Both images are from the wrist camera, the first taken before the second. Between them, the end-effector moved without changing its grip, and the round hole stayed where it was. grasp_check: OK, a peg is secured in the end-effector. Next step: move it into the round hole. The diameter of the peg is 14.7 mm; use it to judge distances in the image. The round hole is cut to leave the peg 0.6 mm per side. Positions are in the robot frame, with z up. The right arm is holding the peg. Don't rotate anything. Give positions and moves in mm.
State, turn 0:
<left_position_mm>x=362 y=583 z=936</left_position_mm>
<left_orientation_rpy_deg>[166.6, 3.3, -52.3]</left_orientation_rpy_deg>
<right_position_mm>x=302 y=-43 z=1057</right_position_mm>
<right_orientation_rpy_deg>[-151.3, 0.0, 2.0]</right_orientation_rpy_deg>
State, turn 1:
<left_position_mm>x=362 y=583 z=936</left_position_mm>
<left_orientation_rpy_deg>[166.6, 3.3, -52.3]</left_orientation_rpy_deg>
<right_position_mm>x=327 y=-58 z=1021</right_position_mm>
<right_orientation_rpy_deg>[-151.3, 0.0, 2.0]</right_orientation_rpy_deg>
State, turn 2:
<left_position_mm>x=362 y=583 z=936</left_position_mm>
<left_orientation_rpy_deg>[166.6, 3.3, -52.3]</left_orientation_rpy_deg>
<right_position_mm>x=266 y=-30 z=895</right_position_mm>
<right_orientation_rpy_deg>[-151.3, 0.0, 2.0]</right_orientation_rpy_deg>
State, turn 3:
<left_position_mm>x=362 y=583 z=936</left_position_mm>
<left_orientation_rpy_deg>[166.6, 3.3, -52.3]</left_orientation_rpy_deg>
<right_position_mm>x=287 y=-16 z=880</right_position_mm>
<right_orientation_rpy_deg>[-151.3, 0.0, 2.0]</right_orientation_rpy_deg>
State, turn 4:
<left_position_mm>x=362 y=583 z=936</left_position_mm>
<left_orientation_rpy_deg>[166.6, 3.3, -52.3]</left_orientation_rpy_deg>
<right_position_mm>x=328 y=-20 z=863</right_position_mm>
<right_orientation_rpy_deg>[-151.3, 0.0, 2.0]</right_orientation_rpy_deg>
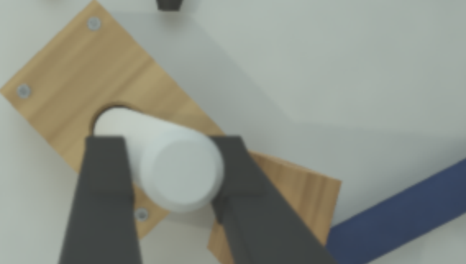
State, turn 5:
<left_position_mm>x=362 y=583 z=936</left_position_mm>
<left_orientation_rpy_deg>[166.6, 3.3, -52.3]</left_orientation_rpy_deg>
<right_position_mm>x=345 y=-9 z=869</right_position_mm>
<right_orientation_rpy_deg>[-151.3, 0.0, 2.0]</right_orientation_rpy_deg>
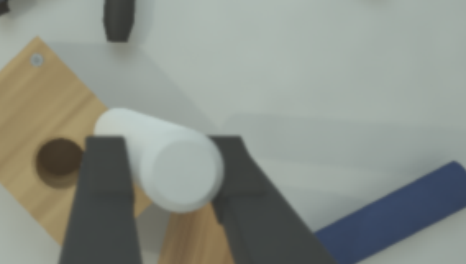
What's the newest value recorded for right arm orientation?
[-151.3, 0.0, 2.0]
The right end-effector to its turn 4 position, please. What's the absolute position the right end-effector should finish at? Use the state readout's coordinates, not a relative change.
x=328 y=-20 z=863
